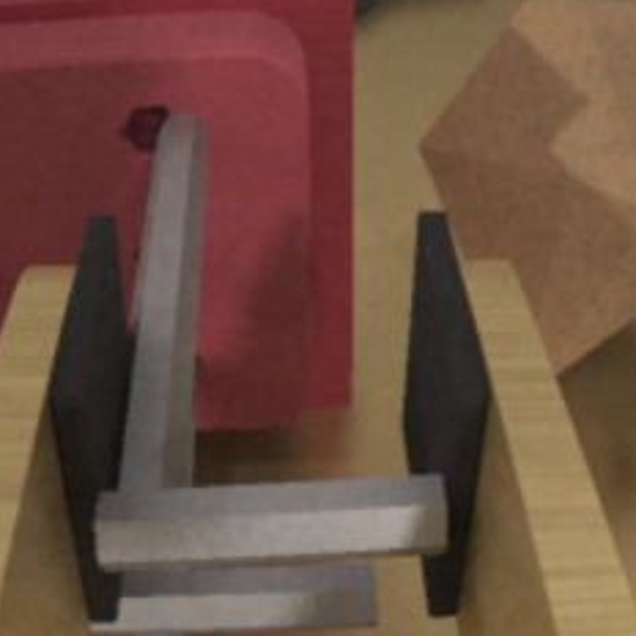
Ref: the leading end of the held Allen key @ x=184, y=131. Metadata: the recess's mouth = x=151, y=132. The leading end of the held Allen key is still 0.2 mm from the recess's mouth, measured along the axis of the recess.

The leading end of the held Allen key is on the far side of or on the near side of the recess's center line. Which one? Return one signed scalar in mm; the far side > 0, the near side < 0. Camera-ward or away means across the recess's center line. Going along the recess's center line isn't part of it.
-0.7
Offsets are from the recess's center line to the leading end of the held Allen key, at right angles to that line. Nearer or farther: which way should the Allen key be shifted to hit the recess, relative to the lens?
Farther
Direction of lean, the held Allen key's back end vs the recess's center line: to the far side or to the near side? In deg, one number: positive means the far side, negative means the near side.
0
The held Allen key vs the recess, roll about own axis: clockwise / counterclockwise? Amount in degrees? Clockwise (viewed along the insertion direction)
counterclockwise, 1°
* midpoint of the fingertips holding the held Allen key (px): x=268, y=324
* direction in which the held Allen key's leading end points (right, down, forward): [-0.03, -0.63, 0.78]
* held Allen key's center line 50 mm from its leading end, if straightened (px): x=149, y=463
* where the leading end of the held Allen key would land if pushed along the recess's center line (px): x=184, y=130
